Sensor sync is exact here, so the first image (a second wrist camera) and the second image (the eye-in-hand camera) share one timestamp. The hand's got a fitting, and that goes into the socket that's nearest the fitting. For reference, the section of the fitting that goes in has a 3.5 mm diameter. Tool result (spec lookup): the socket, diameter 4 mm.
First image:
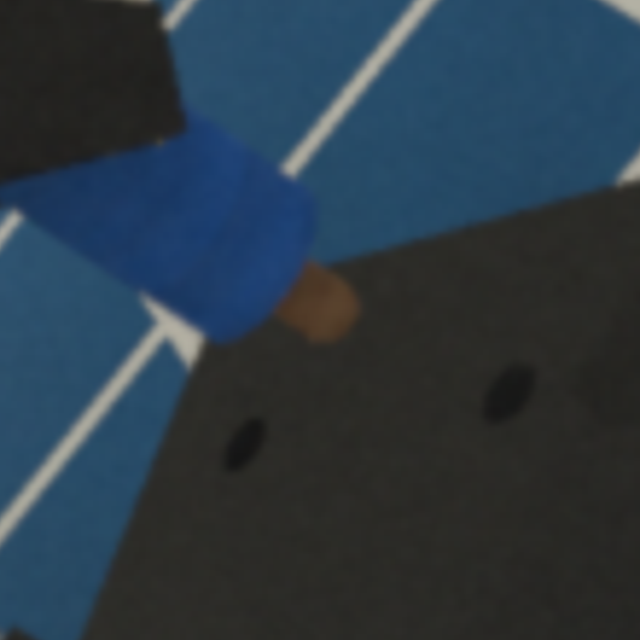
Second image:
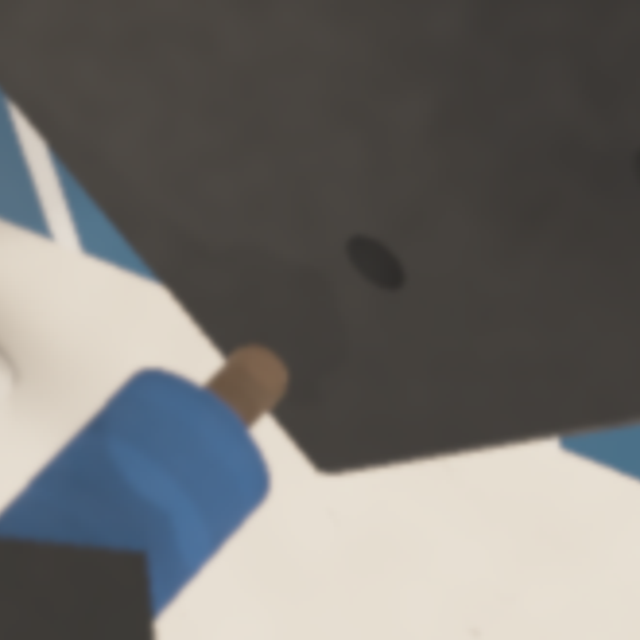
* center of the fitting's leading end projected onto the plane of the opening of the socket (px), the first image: (478, 419)
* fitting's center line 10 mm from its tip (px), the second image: (151, 487)
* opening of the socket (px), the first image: (508, 393)
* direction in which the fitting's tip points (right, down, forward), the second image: [0.64, -0.66, 0.40]
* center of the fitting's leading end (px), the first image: (341, 319)
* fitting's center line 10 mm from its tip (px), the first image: (201, 225)
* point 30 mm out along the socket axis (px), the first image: (102, 91)

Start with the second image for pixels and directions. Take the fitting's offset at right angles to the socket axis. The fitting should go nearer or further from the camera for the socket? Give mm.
Further, 2.3 mm.
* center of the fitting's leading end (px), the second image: (266, 364)
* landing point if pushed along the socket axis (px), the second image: (380, 237)
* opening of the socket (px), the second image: (375, 262)

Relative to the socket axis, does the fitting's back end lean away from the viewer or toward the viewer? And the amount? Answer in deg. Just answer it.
2° toward

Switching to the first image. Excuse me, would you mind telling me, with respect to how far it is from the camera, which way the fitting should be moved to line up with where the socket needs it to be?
Nearer the camera

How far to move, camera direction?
1.0 mm toward the camera.
